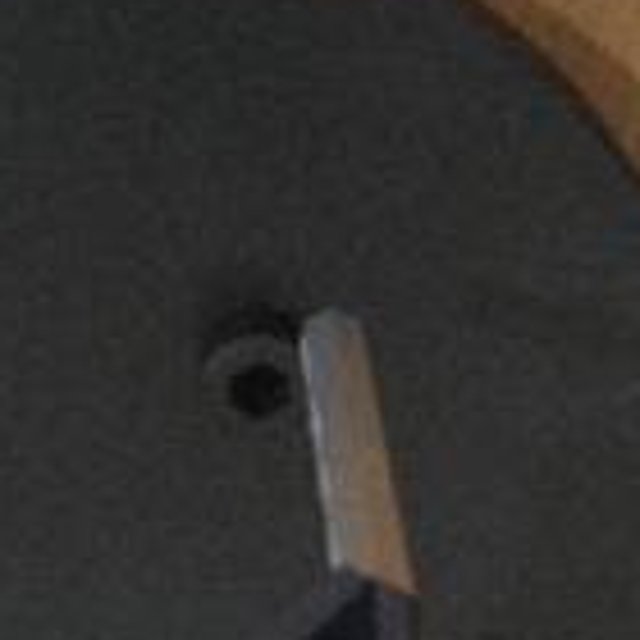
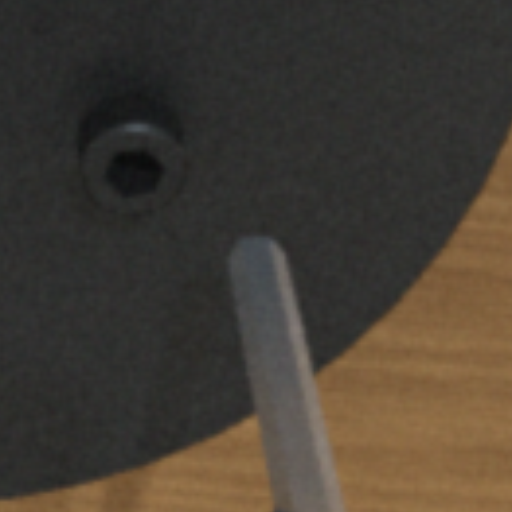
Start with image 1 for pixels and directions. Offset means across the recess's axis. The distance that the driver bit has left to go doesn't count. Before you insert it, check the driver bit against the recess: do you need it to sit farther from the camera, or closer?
Farther
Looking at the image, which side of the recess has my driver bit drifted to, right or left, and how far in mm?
Right, 5.1 mm
